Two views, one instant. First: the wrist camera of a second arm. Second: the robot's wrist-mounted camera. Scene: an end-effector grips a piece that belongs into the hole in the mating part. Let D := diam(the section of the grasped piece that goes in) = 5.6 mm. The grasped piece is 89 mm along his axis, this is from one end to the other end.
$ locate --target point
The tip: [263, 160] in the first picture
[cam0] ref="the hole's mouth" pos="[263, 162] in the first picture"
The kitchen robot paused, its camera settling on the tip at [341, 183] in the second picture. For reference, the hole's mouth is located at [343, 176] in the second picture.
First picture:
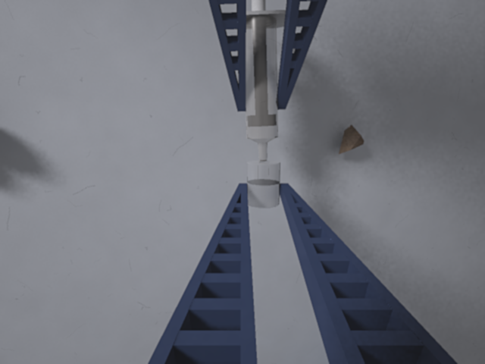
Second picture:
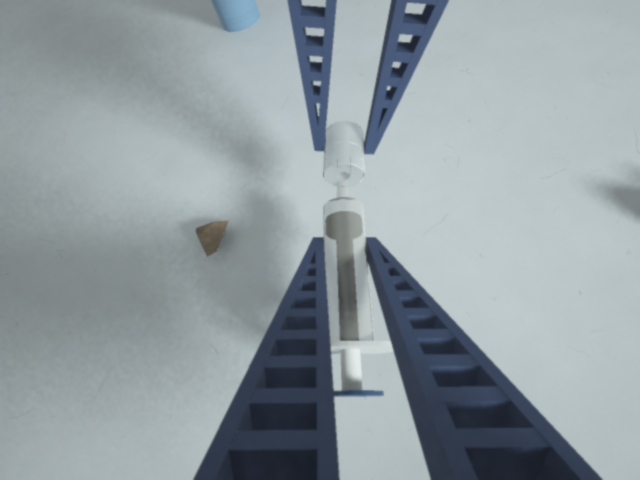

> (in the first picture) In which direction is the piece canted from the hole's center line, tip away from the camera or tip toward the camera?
away
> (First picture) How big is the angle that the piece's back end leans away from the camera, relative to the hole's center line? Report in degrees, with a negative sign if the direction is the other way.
-3
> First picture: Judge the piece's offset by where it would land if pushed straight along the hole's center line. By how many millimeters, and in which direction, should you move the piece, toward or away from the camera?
6 mm toward the camera
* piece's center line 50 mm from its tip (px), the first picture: [260, 68]
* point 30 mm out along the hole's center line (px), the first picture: [264, 106]
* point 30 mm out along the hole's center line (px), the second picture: [342, 236]
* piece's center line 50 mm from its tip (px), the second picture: [346, 287]
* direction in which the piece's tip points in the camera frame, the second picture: [-0.01, -0.89, 0.46]
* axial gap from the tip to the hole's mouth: 0.0 cm
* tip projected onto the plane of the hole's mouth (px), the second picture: [341, 183]
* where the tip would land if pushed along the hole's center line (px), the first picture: [263, 161]
